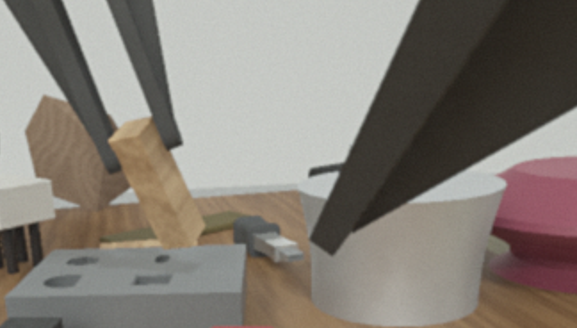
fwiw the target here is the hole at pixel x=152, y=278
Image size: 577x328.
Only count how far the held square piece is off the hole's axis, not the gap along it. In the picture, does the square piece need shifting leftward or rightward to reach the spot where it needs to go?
It needs shifting leftward.
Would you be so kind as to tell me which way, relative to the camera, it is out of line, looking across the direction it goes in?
Away from the camera
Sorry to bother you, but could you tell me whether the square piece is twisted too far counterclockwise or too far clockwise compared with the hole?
Clockwise
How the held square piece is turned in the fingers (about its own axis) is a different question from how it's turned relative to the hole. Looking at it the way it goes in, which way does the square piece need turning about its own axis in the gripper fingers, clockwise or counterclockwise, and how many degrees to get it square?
26.5° counterclockwise
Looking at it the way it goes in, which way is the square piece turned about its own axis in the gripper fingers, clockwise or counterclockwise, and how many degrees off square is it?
26.5° clockwise
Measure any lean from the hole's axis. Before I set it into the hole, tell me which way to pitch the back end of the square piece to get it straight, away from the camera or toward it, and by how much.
Away from the camera by 16.0°
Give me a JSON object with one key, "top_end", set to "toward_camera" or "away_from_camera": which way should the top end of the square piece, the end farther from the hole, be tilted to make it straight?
{"top_end": "away_from_camera"}
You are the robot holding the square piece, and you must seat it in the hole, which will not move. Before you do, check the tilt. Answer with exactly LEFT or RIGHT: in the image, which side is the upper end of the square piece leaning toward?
LEFT
